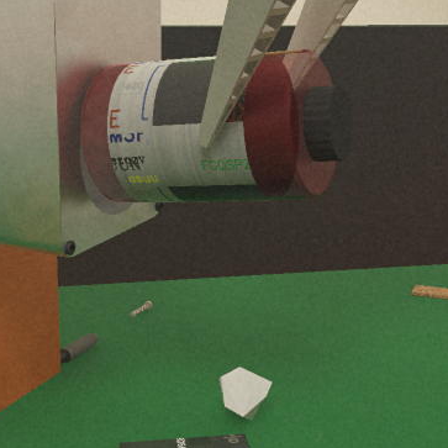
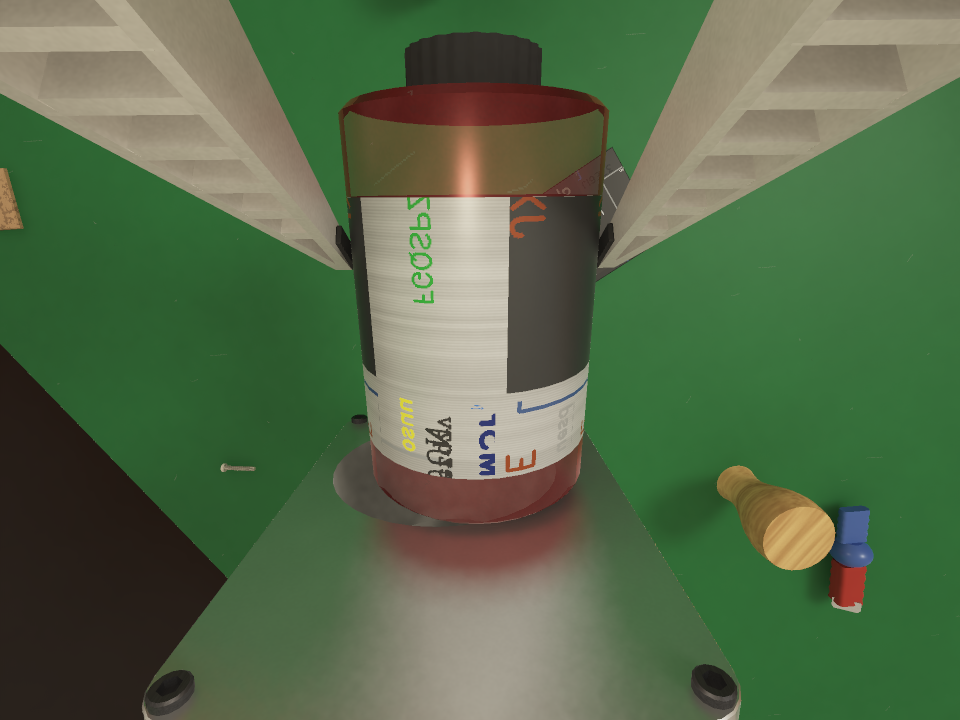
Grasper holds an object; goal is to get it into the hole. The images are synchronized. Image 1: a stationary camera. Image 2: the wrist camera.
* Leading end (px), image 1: [116, 134]
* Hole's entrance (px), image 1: [119, 140]
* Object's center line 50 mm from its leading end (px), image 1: [210, 129]
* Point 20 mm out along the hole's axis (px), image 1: [156, 143]
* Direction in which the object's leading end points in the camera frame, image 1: [-0.92, 0.02, 0.39]
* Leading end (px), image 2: [476, 459]
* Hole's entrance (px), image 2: [446, 463]
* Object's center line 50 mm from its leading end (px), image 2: [475, 309]
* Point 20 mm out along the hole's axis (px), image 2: [444, 407]
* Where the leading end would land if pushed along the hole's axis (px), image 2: [476, 470]
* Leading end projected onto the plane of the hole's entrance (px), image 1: [108, 133]
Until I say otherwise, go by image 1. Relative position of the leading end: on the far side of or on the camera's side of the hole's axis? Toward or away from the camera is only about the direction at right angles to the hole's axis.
Camera's side
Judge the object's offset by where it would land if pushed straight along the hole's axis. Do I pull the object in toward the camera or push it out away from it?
Push it out away from the camera, 11.2 mm.
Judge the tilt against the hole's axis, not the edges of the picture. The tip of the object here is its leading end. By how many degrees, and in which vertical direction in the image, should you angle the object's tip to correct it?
7° up
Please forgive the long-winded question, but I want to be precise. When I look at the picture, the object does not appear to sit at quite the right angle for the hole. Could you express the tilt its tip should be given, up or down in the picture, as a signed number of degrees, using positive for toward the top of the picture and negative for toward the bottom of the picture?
+7°
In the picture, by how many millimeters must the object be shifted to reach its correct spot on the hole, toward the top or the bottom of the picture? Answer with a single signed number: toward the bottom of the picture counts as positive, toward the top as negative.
+2.9 mm
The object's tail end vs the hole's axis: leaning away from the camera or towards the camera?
Towards
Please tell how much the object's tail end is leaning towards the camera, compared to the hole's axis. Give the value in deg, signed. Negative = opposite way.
2
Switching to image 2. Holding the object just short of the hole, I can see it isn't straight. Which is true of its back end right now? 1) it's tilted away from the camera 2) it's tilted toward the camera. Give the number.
2
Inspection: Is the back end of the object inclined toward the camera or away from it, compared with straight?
The back end is inclined 7° toward the camera.
